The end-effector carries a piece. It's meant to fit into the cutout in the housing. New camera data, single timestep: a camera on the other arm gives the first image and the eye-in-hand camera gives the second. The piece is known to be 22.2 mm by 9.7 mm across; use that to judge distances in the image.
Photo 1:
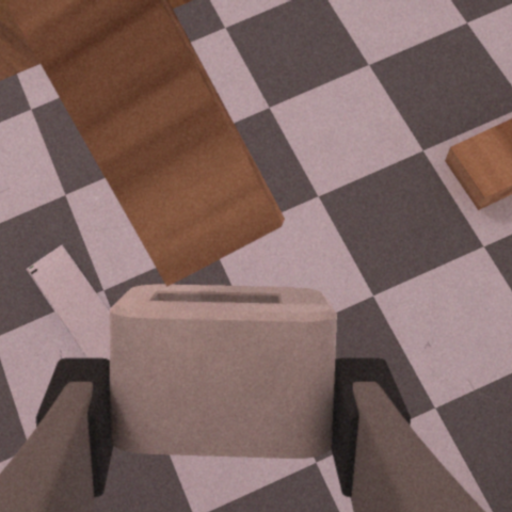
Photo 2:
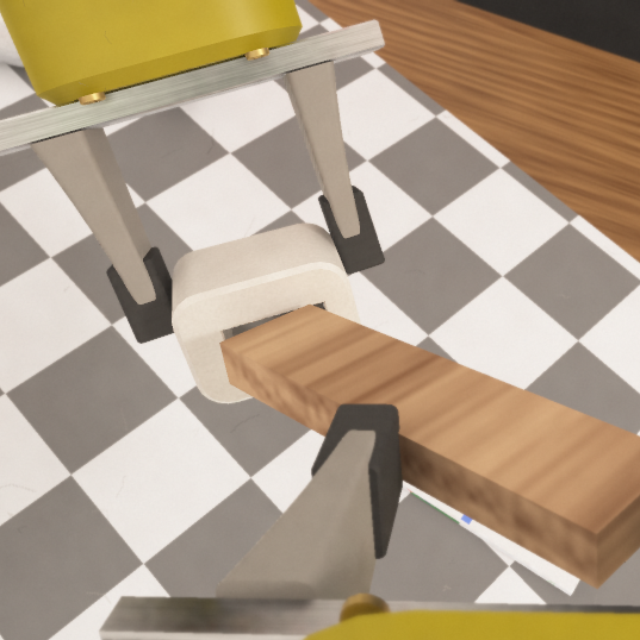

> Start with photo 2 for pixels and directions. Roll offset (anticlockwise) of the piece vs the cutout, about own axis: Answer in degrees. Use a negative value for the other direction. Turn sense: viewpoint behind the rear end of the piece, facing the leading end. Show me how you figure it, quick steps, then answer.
Across its leading end, its midline runs from [266, 322] to [275, 362]
Matched to the cutout, that would run from [264, 323] to [277, 361]
So it's rolled about 7° clockwise
Final answer: -7

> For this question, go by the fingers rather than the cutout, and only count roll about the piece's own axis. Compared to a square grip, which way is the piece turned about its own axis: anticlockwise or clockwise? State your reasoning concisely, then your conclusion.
Across its leading end, its midline runs from [266, 322] to [275, 362]
Square in the fingers, that would run from [268, 321] to [273, 363]
So it's rolled about 5° anticlockwise
Final answer: Anticlockwise

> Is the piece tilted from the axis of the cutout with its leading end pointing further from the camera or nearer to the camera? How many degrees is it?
Further, 5°

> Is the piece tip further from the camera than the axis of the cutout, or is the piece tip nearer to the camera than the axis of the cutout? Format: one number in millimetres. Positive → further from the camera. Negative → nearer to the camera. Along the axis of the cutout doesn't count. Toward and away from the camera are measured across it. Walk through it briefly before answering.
Photo 2: leading end at [270, 342], cutout at [280, 335]
Photo 1: leading end at [226, 252], cutout at [216, 296]
Let g be the gap along the axis, d the offset away from photo 2's camera, and s the offset to the right in photo 2
s ≈ -2.2 mm
In photo 2 it looks 1.1 mm out along the axis: 0.5 g + 0.87 d + 0.01 s = 1.1
In photo 1 it looks 7.8 mm out along the axis: 0.99 g + 0.17 d + 0.03 s = 7.8
Solving: g = 8.6 mm, d = -3.6 mm
Final answer: -3.6

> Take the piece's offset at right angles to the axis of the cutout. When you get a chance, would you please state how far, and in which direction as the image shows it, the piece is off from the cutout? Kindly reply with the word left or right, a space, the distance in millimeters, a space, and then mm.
left 2.2 mm

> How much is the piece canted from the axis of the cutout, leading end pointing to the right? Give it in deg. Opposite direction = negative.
-29
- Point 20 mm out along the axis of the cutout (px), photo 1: [218, 185]
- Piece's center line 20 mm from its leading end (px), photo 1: [170, 150]
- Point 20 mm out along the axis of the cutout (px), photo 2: [290, 382]
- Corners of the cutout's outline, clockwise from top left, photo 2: [222, 331], [323, 302], [334, 339], [236, 368]
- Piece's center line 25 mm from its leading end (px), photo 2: [343, 377]
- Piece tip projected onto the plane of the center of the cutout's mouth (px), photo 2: [267, 323]
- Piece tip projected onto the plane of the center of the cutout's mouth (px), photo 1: [226, 300]

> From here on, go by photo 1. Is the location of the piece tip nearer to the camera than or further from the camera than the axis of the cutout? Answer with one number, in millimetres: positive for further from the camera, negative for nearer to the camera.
-3.9

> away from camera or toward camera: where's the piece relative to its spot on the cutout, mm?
toward camera, 3.9 mm
